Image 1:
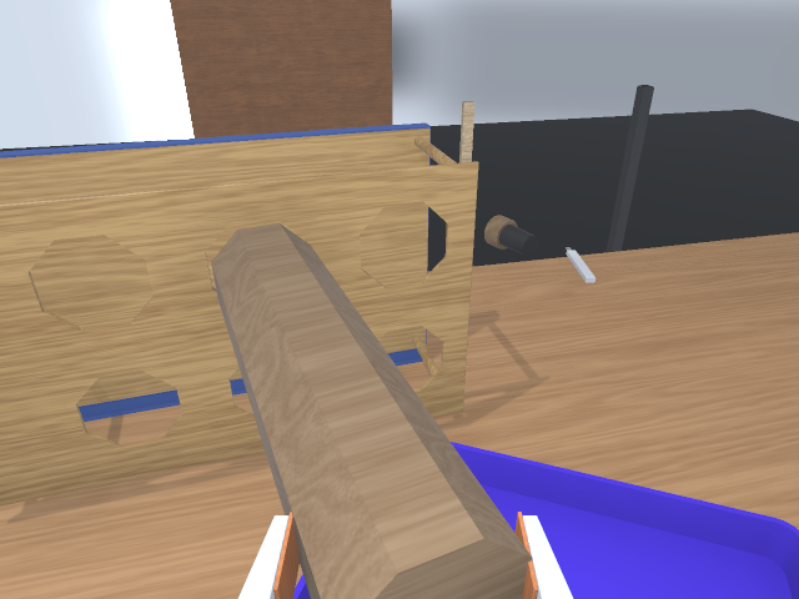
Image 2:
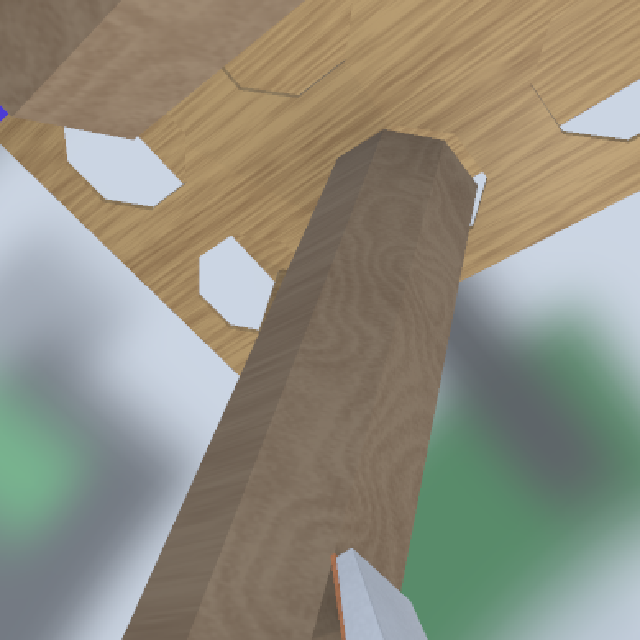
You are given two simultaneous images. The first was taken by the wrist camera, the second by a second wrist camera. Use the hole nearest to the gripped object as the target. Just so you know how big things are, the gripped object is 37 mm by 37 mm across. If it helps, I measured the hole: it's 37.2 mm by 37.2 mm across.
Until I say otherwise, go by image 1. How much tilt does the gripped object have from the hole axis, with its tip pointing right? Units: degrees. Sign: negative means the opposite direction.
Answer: -7

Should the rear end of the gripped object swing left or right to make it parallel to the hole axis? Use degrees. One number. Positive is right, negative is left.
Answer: -7

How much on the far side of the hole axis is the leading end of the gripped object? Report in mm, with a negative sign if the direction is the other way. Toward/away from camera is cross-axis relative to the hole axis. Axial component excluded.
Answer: 1.9

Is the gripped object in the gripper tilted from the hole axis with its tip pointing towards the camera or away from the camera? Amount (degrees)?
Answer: Towards, 1 degree

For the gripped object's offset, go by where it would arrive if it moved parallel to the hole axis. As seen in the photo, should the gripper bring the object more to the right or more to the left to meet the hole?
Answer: It should bring it more to the left.

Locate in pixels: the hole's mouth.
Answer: (259, 264)

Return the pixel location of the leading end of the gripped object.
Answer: (264, 271)

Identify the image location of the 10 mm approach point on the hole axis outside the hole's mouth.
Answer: (261, 276)

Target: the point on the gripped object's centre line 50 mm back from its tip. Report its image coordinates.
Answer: (297, 338)

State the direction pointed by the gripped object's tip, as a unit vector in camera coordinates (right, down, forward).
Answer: [-0.40, -0.45, 0.80]

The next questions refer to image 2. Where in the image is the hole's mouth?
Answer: (410, 193)

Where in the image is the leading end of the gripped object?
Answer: (401, 195)

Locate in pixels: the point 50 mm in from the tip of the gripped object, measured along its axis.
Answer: (363, 317)

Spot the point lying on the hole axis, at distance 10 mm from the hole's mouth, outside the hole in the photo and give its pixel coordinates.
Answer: (408, 211)

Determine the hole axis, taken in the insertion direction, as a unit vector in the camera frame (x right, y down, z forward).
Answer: [0.22, -0.62, 0.75]

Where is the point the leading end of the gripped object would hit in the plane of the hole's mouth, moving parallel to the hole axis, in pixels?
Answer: (401, 191)

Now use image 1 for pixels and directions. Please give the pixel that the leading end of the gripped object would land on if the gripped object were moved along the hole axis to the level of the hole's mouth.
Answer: (264, 268)
